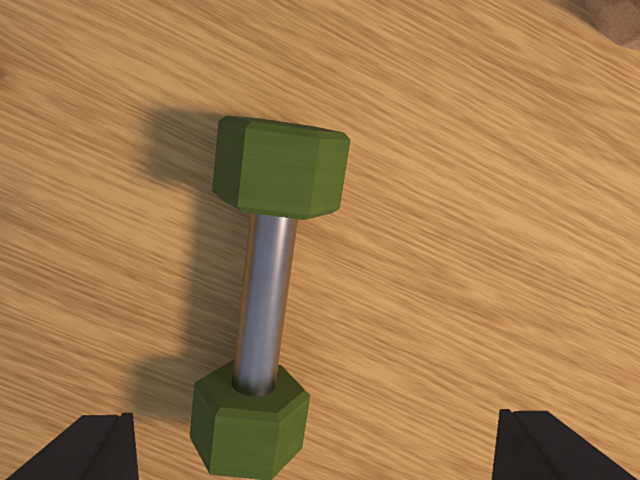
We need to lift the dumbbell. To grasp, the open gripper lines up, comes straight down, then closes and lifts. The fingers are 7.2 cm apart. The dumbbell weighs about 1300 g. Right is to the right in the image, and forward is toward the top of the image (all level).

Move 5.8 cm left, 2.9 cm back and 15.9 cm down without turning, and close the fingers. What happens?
A finger hits the dumbbell on the way in.

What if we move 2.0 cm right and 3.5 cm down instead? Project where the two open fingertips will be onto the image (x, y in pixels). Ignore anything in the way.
[255, 362] and [521, 361]

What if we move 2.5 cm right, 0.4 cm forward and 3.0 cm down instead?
[269, 358] and [546, 356]

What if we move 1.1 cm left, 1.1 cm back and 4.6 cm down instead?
[150, 380] and [396, 378]

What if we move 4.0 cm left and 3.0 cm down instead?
[14, 376] and [297, 374]
